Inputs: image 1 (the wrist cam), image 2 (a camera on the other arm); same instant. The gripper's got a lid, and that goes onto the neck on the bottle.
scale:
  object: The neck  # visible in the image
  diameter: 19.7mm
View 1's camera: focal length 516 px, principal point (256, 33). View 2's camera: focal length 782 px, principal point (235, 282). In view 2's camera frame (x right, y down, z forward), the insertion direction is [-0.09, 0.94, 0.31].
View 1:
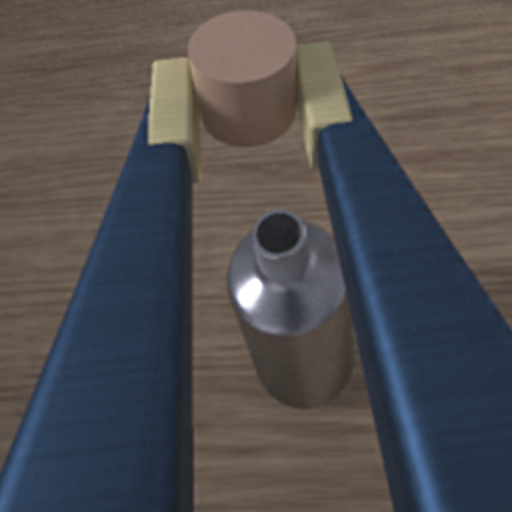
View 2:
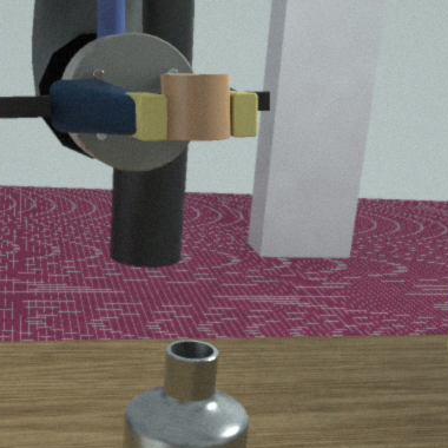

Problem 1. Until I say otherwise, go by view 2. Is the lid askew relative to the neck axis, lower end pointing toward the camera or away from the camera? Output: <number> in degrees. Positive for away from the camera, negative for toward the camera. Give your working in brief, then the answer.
If it were straight, the lid would be seen about 82° from end-on
It's seen about 85° from end-on
Its rear end leans 85 - 82 = 3° away from the camera, so its lower end points toward the camera
Answer: -3
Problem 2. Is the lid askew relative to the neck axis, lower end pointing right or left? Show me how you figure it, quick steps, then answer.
Lower end at (196, 137)
20 mm back along its center line: (195, 79)
If it were straight, that would be at (200, 80)
The difference has a component of 5.5 px left
At about 2.88 px/mm, that's 5.5 / 2.88 = 1.9 mm
Its rear end leans asin(1.9 / 20) = 5° that way, so its lower end points right
Answer: right
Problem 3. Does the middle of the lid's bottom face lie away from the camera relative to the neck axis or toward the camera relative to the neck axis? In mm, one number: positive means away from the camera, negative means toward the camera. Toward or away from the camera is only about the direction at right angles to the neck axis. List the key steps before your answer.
View 2: lower end at (196, 137), neck at (192, 349)
View 1: lower end at (248, 109), neck at (278, 232)
Let g be the gap along the axis, d the offset away from view 2's camera, and s the offset to the right in view 2
s ≈ -4.3 mm
In view 2 it looks 75.1 mm out along the axis: 0.92 g + 0.4 d = 75.1
In view 1 it looks 29.7 mm out along the axis: 0.54 g - 0.78 d + 0.32 s = 29.7
Solving: g = 76.1 mm, d = 12.8 mm
Answer: 12.8
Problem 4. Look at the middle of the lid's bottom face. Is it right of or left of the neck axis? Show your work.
Lower end at (196, 137), neck at (192, 349)
Gap along the axis ≈ 76.3 mm
Pushed straight on, it lands at (181, 335)
Its miss has a component of 11.5 px left
Scale that way ≈ 2.64 px/mm
Offset = 11.5 / 2.64 = 4.4 mm
Answer: left
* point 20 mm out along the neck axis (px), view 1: (271, 198)
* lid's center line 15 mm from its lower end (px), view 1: (243, 66)
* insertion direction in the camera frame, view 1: [0.14, 0.79, 0.59]
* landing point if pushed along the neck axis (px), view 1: (283, 268)
